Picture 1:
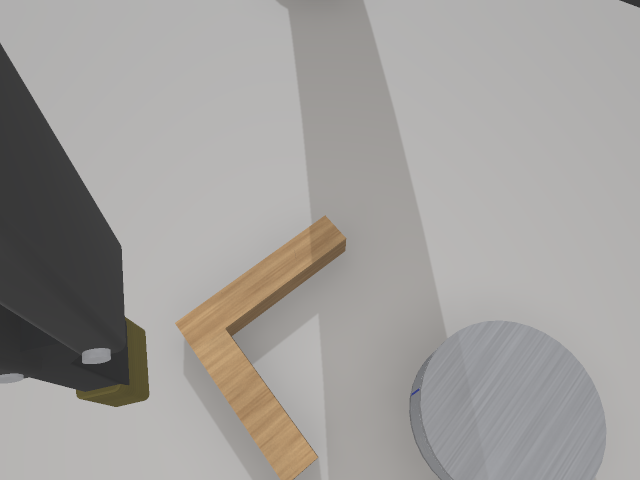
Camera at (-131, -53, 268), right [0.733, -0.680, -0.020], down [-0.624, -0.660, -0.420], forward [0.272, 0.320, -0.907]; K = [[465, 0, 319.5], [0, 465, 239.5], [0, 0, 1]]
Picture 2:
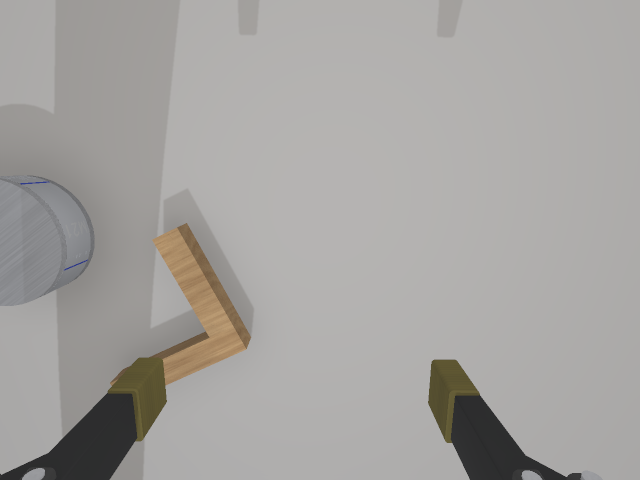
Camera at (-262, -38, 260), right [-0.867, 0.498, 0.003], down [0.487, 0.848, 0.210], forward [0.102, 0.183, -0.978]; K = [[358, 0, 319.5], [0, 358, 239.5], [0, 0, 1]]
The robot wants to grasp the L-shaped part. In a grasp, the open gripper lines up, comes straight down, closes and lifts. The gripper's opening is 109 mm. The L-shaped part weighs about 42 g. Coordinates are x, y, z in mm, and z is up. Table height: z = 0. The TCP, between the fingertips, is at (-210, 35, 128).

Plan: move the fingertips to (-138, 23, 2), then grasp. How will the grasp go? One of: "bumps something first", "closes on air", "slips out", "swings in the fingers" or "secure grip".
secure grip

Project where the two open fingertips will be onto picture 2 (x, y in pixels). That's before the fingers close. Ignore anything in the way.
(147, 314) and (289, 315)

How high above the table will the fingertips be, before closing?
2 mm

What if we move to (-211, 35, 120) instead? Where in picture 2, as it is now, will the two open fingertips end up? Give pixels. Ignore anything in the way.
(175, 368) and (425, 369)

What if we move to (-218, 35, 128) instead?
(180, 372) and (445, 374)

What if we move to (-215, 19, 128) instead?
(153, 346) and (423, 347)

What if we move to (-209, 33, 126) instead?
(161, 375) and (422, 377)
